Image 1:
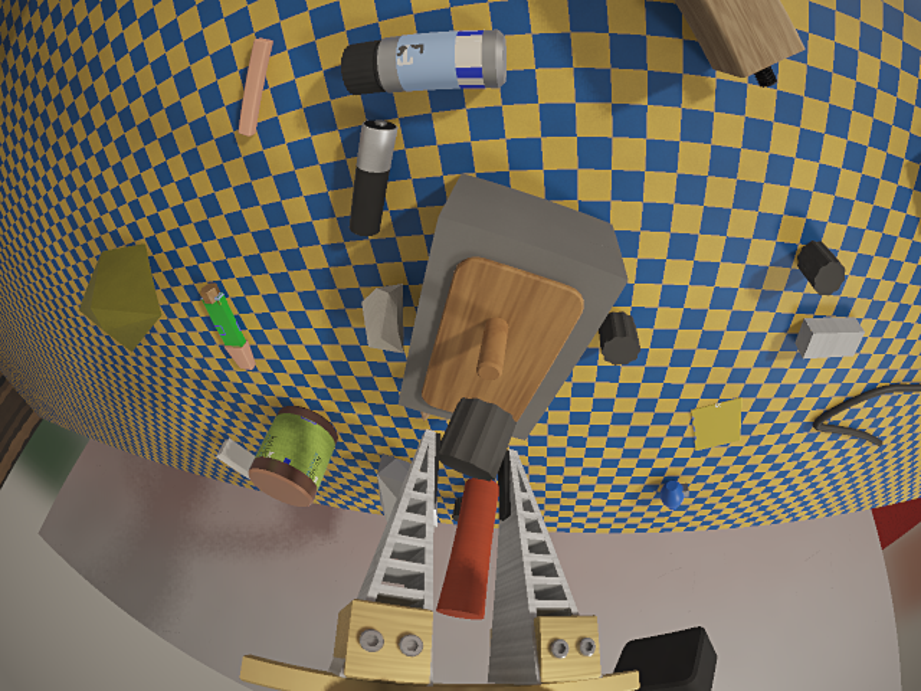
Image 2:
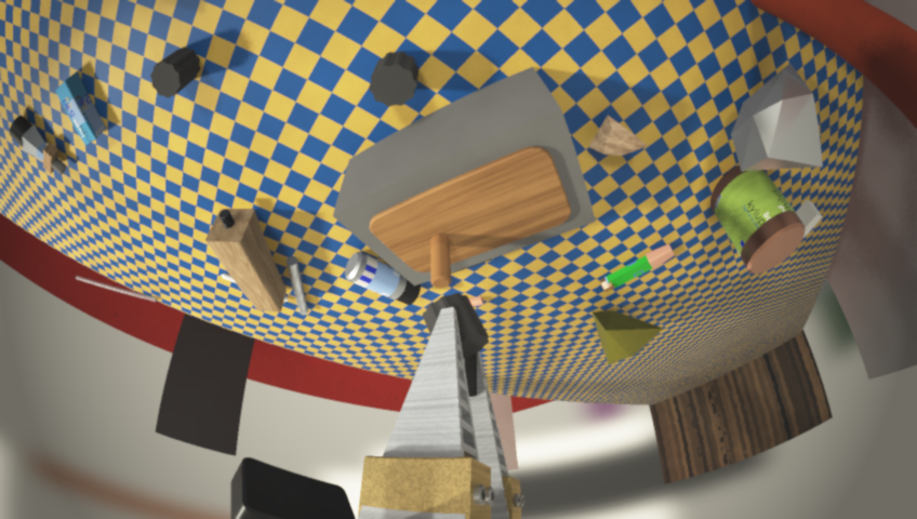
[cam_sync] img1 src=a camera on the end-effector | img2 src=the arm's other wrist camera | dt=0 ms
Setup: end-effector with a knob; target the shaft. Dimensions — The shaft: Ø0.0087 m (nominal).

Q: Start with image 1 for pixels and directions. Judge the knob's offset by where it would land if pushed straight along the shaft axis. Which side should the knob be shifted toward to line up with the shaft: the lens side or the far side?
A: the lens side
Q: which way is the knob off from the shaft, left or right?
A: right
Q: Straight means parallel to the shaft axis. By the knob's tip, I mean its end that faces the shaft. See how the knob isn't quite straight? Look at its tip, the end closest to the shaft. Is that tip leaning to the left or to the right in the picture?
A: Right
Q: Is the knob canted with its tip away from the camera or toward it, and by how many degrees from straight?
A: Tip toward the camera, 16.8°
